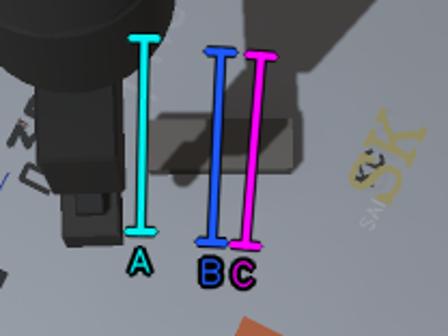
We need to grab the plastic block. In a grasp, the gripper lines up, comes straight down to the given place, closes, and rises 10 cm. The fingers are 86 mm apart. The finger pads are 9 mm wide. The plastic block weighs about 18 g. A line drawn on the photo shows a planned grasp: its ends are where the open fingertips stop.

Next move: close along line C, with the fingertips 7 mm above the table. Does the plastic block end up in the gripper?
Yes.
